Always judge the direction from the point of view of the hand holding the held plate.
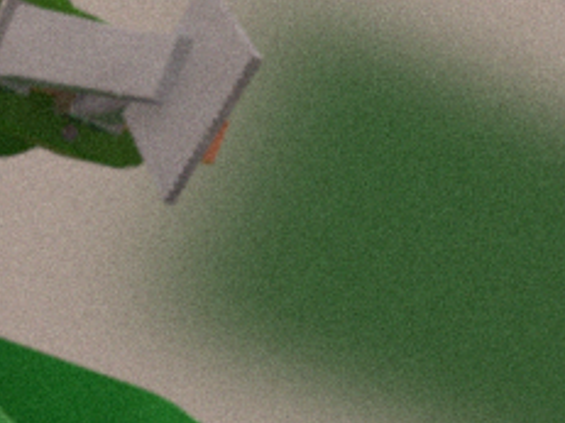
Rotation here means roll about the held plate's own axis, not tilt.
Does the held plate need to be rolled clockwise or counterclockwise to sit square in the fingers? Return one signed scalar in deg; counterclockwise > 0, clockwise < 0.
0
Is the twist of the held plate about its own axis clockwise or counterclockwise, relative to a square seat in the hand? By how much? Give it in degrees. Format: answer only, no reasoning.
0 degrees
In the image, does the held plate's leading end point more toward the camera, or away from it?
toward
